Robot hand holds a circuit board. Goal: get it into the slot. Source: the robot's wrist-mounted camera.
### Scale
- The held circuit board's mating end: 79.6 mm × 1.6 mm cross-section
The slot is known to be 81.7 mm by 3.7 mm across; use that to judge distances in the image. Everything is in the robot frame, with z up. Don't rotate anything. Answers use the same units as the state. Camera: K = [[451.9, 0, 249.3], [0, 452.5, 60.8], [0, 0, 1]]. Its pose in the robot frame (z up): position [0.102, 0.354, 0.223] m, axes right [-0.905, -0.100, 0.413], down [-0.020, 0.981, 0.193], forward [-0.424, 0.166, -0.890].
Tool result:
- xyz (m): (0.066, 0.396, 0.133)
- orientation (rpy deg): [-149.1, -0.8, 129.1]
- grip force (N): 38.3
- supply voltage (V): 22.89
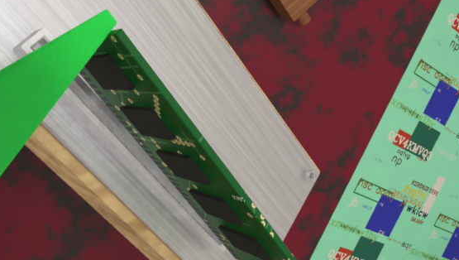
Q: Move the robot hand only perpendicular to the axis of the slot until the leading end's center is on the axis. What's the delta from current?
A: (0.000, -0.002, -0.001)
